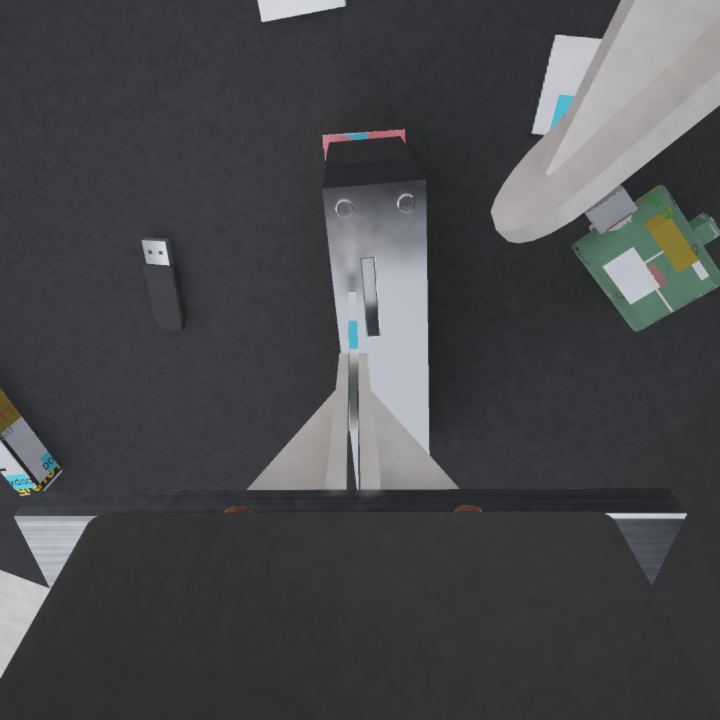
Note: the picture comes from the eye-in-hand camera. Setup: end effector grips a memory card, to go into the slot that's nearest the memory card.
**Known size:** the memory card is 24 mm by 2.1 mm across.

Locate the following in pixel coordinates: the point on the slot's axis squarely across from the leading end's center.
[372, 310]
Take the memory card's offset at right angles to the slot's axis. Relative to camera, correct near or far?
Near
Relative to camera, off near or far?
Far
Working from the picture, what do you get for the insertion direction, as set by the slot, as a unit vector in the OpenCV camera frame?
[-0.02, -0.52, 0.85]
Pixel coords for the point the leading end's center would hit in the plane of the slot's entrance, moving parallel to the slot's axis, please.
[352, 318]
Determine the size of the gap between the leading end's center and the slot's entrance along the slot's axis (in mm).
7.3 mm
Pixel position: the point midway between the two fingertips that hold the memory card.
[353, 374]
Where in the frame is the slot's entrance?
[371, 299]
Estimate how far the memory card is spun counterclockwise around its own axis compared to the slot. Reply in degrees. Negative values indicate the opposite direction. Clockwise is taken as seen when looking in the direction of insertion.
-5
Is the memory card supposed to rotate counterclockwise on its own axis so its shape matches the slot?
Yes
